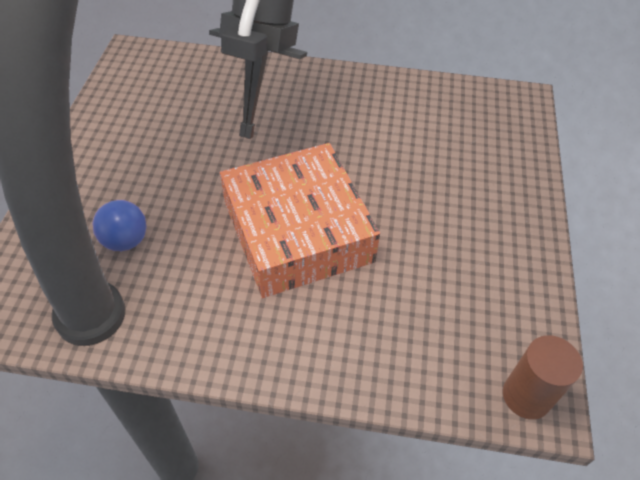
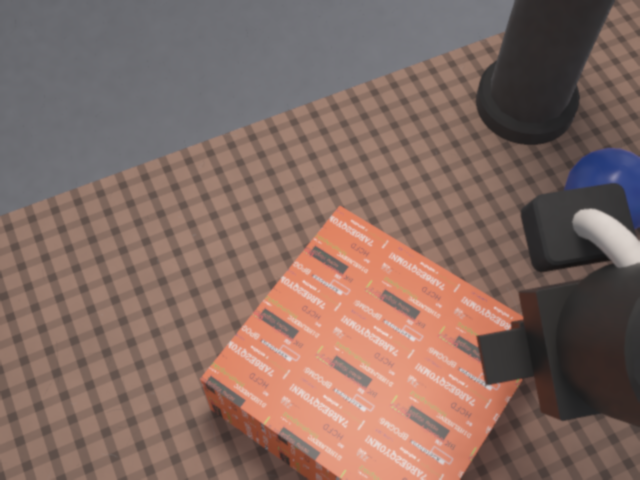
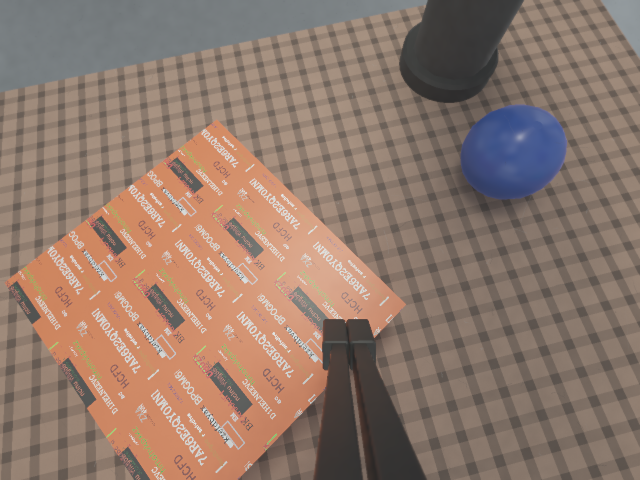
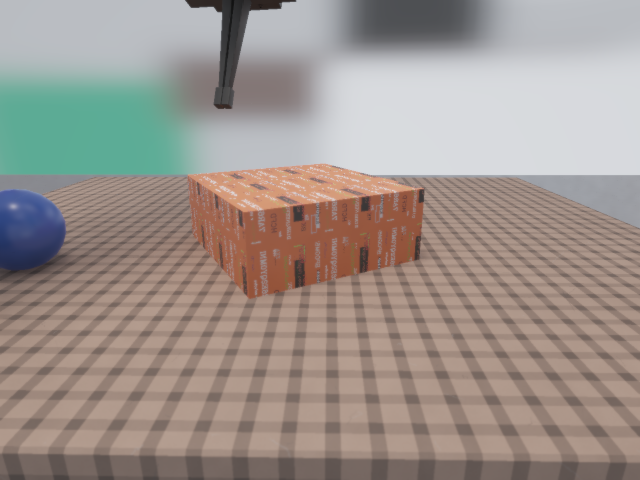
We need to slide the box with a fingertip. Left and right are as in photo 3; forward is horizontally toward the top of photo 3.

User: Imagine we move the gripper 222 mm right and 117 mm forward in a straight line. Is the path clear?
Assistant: Yes
